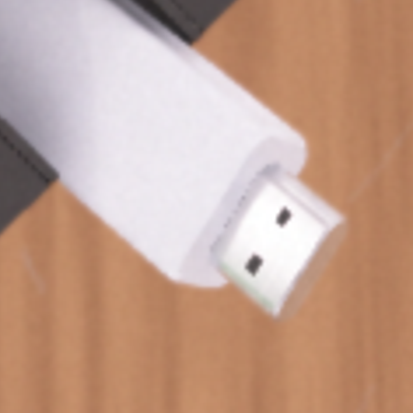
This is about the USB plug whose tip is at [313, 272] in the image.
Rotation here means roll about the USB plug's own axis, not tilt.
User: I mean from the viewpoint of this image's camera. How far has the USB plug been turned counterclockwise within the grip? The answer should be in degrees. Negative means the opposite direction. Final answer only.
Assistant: +22.2
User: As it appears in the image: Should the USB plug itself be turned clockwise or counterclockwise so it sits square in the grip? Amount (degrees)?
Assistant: Clockwise, 22.2 degrees
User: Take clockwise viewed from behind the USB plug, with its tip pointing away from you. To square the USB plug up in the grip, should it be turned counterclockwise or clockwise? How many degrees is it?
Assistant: Counterclockwise, 22.2 degrees
